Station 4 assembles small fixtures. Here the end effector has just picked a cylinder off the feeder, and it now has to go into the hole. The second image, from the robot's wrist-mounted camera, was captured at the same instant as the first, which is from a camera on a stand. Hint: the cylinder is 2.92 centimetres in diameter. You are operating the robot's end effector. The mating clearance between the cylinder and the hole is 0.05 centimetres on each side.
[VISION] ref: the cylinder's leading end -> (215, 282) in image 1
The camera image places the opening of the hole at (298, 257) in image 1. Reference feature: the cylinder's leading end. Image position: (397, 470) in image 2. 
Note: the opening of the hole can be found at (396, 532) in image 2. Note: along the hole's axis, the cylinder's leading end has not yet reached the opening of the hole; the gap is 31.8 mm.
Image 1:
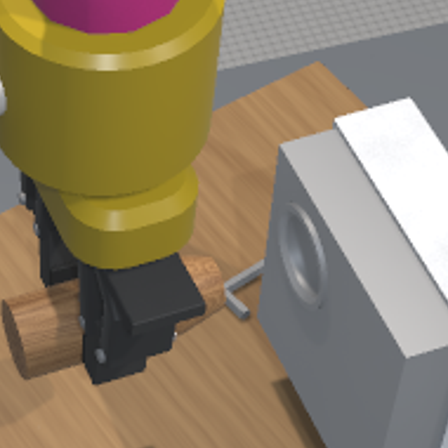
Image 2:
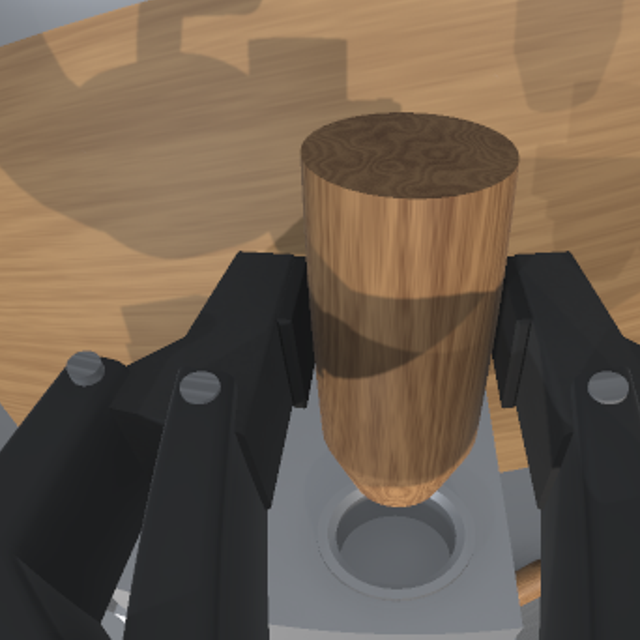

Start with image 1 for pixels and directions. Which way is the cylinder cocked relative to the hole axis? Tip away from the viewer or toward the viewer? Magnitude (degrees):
0°
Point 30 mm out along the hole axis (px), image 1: (219, 280)
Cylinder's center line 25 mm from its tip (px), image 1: (148, 301)
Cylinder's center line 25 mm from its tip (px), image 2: (400, 398)
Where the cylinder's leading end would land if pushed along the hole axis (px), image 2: (395, 532)
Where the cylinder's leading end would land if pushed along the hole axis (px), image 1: (299, 258)
